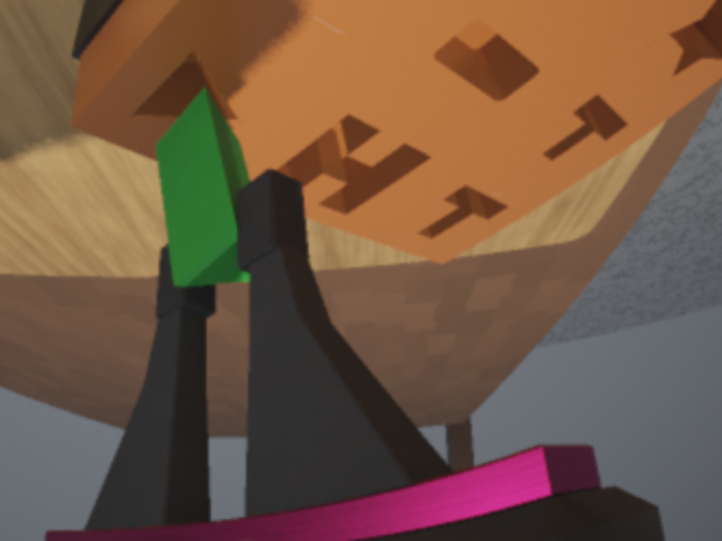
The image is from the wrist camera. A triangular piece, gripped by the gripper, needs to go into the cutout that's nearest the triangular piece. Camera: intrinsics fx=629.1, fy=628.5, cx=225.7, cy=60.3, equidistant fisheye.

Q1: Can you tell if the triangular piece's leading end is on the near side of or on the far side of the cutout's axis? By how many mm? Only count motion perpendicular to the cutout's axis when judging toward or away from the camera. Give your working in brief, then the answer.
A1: Leading end at (199, 122), cutout at (188, 99)
Gap along the axis ≈ 4.7 mm
Pushed straight in, it lands at (199, 108)
Its miss has a component of 9.2 px to the far side
Scale that way ≈ 2.71 px/mm
Offset = 9.2 / 2.71 = 3.4 mm
Final answer: far side, 3.4 mm
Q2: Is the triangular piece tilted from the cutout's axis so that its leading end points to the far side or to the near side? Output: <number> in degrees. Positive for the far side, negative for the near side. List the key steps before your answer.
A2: Leading end at (199, 122)
30 mm back along its center line: (219, 220)
If it were straight, that would be at (203, 230)
The difference has a component of 7.5 px to the near side
At about 2.38 px/mm, that's 7.5 / 2.38 = 3.2 mm
Its back end leans asin(3.2 / 30) = 6° that way, so its leading end points to the far side
Final answer: +6
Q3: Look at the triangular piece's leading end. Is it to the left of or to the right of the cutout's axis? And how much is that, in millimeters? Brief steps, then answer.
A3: Leading end at (199, 122), cutout at (188, 99)
Gap along the axis ≈ 4.7 mm
Pushed straight in, it lands at (199, 108)
Its miss has a component of 10.5 px right
Scale that way ≈ 4.08 px/mm
Offset = 10.5 / 4.08 = 2.6 mm
Final answer: right, 2.6 mm
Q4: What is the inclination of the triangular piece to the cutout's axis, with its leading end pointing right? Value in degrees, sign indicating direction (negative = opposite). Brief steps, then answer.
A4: Leading end at (199, 122)
30 mm back along its center line: (219, 220)
If it were straight, that would be at (203, 230)
The difference has a component of 16.8 px right
At about 4.74 px/mm, that's 16.8 / 4.74 = 3.5 mm
Its back end leans asin(3.5 / 30) = 7° that way, so its leading end points left
Final answer: -7
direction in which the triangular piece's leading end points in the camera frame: [-0.17, -0.61, 0.77]
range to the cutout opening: 15.3 cm
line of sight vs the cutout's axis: 48 degrees
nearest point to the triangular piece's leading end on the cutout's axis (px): (188, 113)
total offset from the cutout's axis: 4.3 mm
